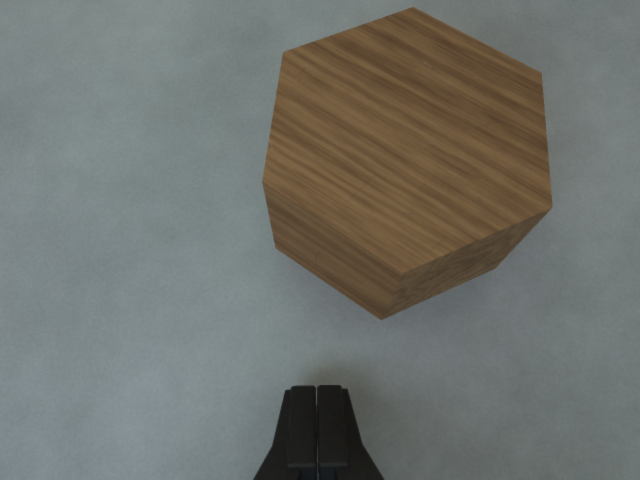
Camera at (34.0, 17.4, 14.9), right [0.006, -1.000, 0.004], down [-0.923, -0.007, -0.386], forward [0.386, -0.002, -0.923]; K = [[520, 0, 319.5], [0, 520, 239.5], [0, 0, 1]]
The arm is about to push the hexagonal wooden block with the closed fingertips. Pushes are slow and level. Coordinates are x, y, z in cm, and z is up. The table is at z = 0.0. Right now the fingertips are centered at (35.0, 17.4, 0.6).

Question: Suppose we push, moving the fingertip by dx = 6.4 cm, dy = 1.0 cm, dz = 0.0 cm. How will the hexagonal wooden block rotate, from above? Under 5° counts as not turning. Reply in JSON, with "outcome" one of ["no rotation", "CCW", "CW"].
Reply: {"outcome": "CW"}
